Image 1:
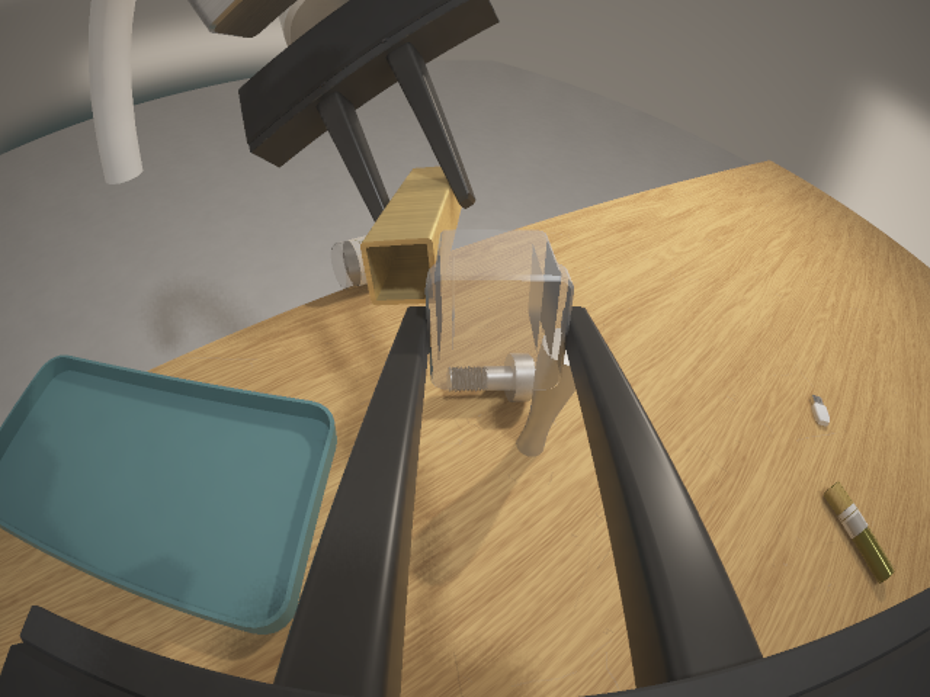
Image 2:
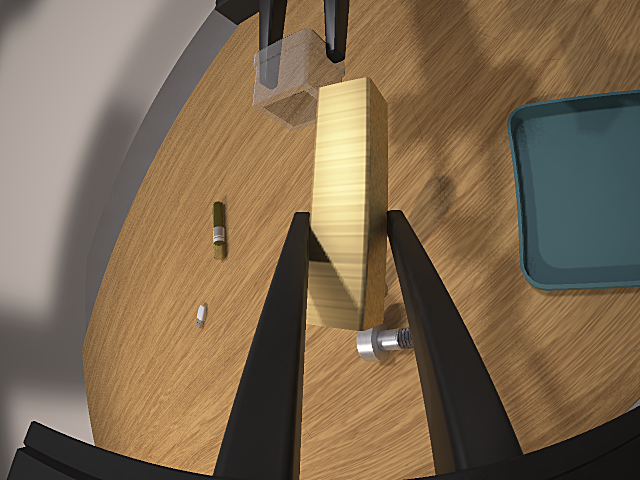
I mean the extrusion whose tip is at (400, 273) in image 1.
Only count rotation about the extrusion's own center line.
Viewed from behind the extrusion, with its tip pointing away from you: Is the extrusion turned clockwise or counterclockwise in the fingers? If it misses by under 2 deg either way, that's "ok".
counterclockwise

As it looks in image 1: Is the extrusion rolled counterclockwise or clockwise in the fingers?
clockwise
